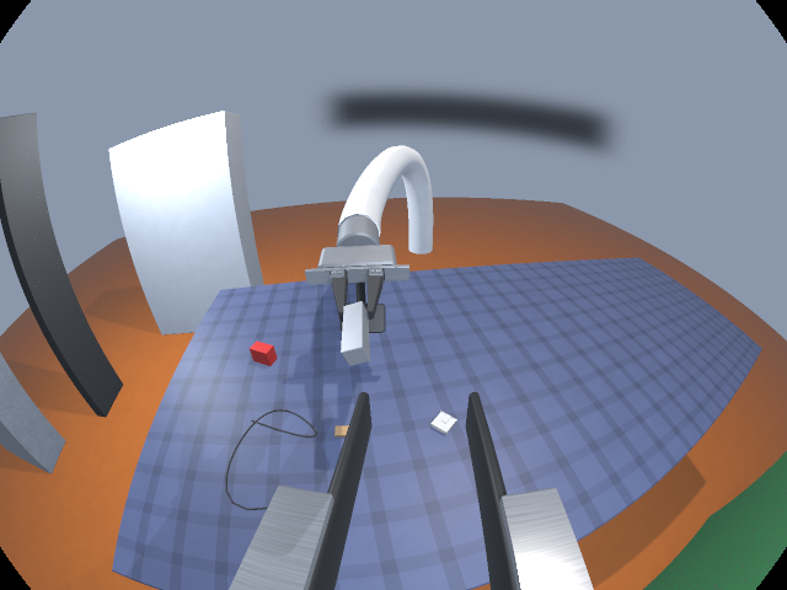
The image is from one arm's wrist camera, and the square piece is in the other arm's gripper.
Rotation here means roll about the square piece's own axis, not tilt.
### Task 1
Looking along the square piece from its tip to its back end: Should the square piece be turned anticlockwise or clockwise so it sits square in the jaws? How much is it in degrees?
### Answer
Clockwise, 17°
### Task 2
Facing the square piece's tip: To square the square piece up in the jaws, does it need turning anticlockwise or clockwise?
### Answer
Clockwise
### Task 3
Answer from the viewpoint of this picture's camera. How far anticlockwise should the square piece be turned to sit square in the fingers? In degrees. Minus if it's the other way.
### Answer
-17
